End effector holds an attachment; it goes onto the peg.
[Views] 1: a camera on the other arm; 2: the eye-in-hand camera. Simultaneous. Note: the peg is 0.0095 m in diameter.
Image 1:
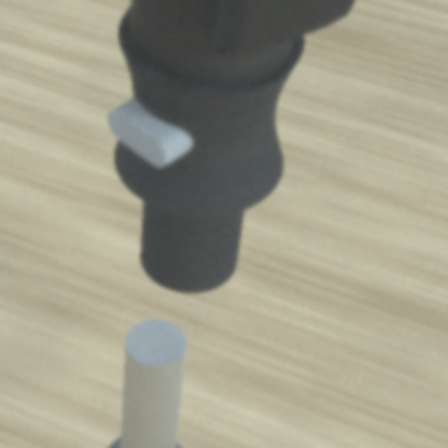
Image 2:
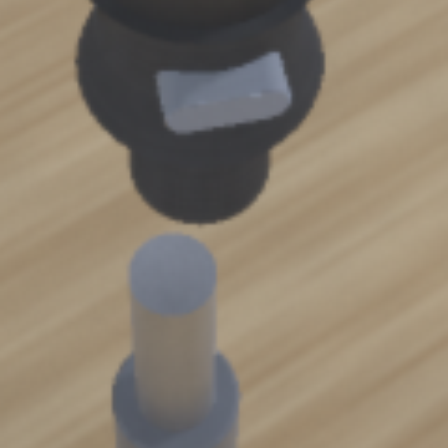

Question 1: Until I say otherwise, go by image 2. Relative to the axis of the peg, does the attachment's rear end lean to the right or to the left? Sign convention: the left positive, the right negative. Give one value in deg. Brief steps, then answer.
Leading end at (199, 162)
20 mm back along its center line: (199, 50)
If it were straight, that would be at (199, 50)
The difference has a component of 0.0 px to the right
At about 11.33 px/mm, that's 0.0 / 11.33 = 0.0 mm
Its rear end leans asin(0.0 / 20) = 0° that way
Final answer: 0
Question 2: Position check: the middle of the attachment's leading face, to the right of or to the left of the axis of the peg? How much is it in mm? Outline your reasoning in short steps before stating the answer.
Leading end at (199, 162), peg at (172, 273)
Gap along the axis ≈ 19.7 mm
Pushed straight on, it lands at (199, 252)
Its miss has a component of 27.1 px to the right
Scale that way ≈ 9.42 px/mm
Offset = 27.1 / 9.42 = 2.9 mm
Final answer: 2.9 mm right
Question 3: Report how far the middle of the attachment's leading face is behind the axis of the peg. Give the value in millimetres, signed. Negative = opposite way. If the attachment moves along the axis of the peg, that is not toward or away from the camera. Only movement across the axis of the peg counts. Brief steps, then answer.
Image 2: leading end at (199, 162), peg at (172, 273)
Image 1: leading end at (188, 259), peg at (155, 342)
Let g be the gap along the axis, d the offset away from image 2's camera, and s the offset to the right in image 2
s ≈ 2.9 mm
In image 2 it looks 10.5 mm out along the axis: 0.43 g + 0.9 d - 0.02 s = 10.5
In image 1 it looks 12.1 mm out along the axis: 0.65 g + 0.46 d - 0.61 s = 12.1
Solving: g = 19.7 mm, d = 2.3 mm
Final answer: 2.3
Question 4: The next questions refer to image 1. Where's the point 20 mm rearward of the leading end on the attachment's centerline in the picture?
(199, 151)
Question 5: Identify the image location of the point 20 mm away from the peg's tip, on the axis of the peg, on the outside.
(163, 251)
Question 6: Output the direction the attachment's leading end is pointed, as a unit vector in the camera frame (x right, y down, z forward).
[0.01, 0.64, 0.77]
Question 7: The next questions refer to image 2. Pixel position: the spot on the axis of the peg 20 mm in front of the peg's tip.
(170, 182)
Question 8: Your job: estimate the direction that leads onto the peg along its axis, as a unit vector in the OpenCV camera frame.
[0.00, 0.63, 0.78]
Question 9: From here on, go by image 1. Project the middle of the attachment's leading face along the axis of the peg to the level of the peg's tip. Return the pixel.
(179, 348)
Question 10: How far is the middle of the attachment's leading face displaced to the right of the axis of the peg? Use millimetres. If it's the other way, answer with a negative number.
3.6
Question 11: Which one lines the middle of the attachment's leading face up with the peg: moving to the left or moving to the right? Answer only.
Left
